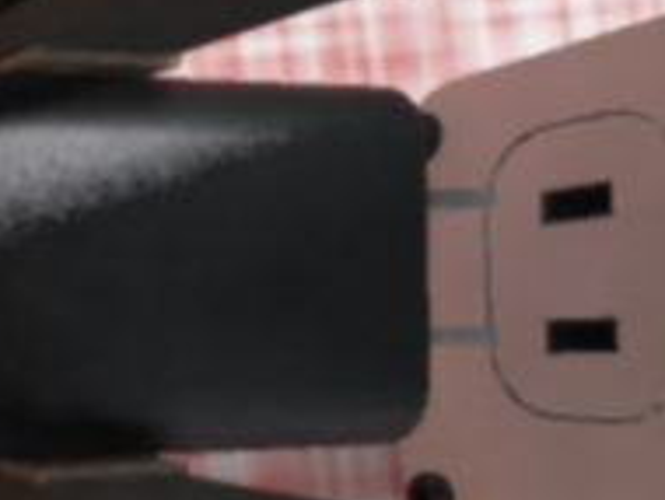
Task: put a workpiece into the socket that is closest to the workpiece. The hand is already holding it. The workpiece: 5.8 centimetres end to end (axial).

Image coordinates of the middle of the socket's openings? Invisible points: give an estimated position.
[578, 269]
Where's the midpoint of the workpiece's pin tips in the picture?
[471, 268]
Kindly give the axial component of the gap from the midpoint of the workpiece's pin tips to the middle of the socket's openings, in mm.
10.8 mm
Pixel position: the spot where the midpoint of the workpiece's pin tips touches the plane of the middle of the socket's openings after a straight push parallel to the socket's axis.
[572, 267]
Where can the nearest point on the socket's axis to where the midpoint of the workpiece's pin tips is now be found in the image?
[476, 270]
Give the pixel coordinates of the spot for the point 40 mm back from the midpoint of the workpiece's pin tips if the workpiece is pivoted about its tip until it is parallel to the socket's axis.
[71, 270]
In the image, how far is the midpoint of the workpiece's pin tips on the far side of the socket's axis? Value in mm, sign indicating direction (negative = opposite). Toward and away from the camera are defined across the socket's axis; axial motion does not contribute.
0.6
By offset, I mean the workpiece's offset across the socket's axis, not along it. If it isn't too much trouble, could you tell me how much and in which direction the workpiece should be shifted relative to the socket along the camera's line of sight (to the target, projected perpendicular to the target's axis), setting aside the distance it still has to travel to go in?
0.6 mm toward the camera
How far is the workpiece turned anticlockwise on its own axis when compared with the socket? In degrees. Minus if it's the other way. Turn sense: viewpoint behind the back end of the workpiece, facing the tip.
-2
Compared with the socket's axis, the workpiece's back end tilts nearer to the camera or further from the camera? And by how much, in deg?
nearer, 5°
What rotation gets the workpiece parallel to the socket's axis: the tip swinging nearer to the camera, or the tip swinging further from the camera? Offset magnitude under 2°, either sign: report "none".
nearer
